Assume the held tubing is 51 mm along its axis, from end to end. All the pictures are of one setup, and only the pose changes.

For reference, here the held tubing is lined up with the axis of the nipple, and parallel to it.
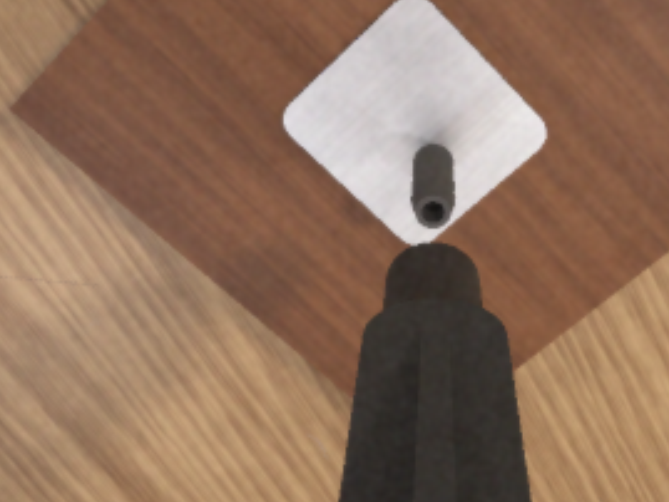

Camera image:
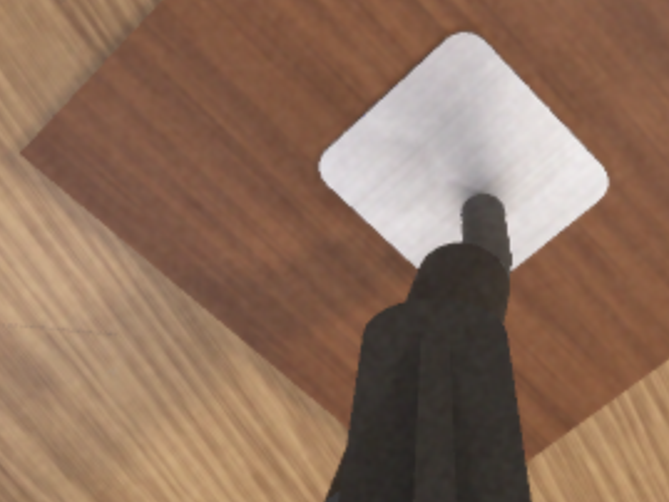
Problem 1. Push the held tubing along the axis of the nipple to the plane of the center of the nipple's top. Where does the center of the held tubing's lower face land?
(462, 260)

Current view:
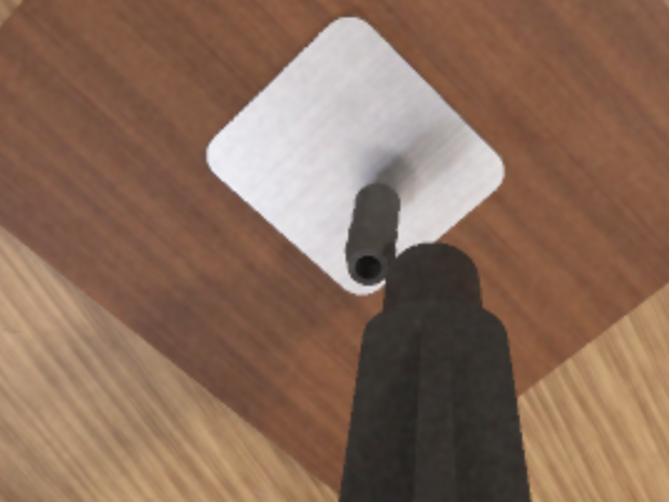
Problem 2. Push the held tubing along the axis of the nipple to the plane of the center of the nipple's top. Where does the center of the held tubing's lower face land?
(432, 270)
